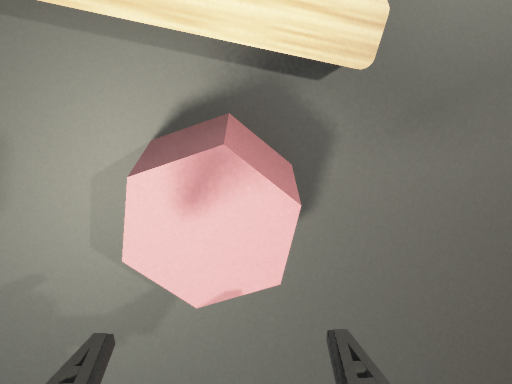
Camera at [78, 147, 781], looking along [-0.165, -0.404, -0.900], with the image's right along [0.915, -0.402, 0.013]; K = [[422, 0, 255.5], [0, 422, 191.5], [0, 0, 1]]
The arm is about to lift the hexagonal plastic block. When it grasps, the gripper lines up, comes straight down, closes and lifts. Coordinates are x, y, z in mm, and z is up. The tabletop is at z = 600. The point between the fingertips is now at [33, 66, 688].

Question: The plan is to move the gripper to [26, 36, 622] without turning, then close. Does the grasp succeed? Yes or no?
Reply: No

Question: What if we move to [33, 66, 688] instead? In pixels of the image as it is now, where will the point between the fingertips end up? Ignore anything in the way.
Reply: [220, 337]

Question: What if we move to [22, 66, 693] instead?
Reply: [185, 362]

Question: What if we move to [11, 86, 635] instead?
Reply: [157, 218]

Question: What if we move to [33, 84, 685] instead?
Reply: [193, 285]

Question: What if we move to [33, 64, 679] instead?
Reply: [226, 320]

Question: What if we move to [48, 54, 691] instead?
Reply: [285, 356]
